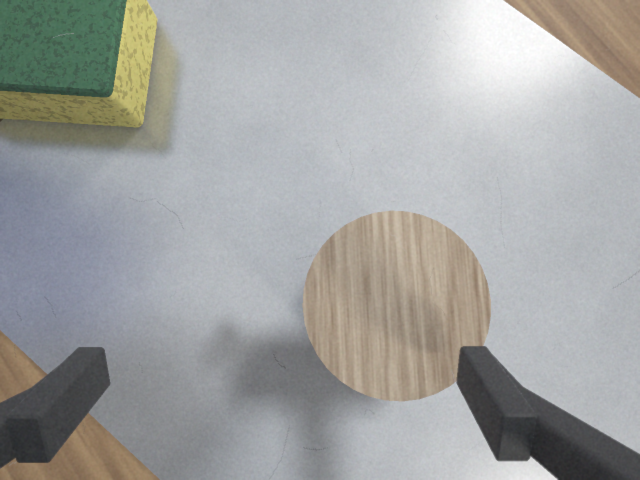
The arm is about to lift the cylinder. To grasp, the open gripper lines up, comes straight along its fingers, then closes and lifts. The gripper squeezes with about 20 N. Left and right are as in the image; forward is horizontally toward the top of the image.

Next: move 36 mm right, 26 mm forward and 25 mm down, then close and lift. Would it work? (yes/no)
yes

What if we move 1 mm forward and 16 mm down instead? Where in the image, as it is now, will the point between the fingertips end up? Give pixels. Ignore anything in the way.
(287, 354)

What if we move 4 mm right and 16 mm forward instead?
(298, 305)

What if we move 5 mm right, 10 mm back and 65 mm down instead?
(308, 366)

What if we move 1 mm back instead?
(283, 368)

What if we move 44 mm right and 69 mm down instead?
(395, 341)

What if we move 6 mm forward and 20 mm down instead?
(288, 337)
